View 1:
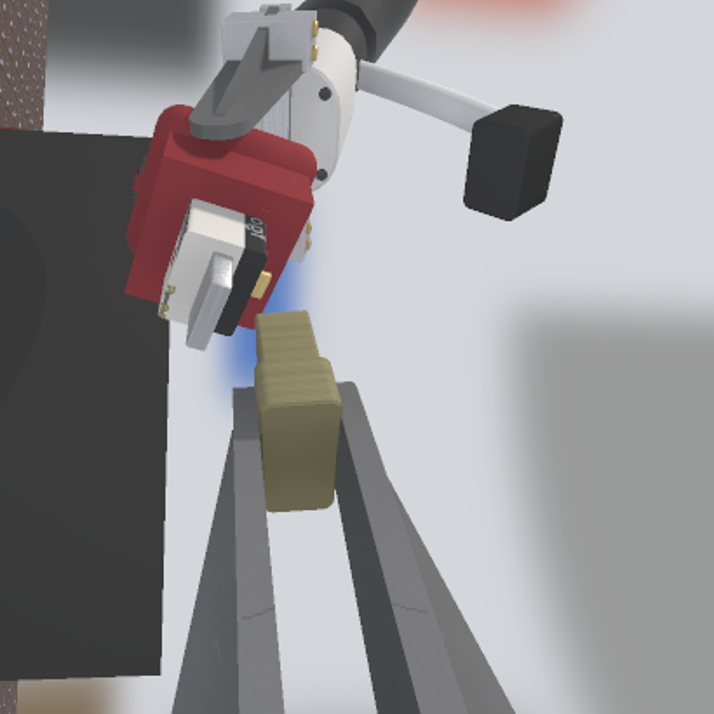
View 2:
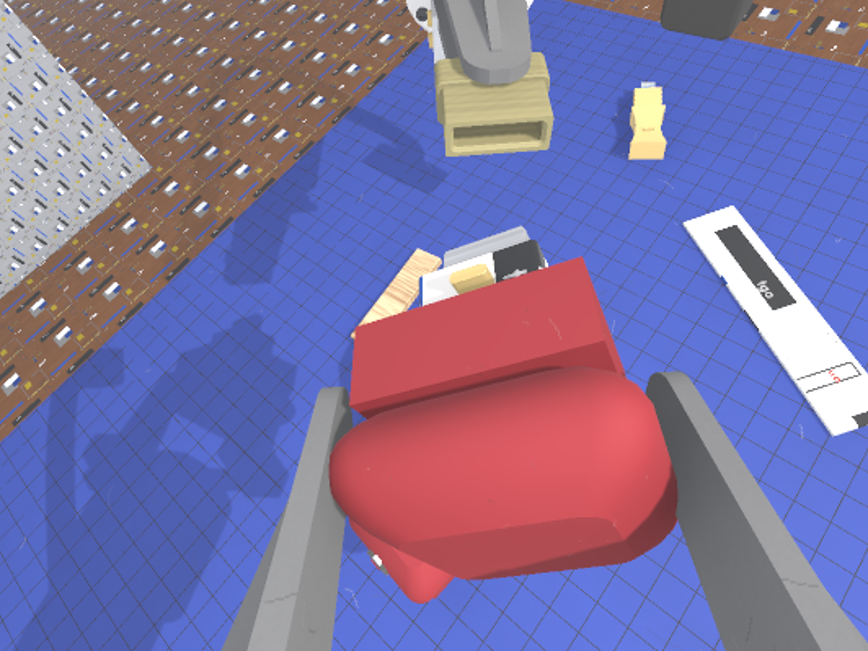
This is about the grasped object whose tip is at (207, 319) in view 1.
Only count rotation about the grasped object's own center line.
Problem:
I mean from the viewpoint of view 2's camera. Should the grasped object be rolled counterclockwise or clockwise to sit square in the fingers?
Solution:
Clockwise

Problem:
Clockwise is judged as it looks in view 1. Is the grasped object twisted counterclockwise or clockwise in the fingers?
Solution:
Clockwise

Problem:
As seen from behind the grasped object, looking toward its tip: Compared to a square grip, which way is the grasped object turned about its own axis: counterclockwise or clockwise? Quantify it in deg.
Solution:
Counterclockwise, 22°
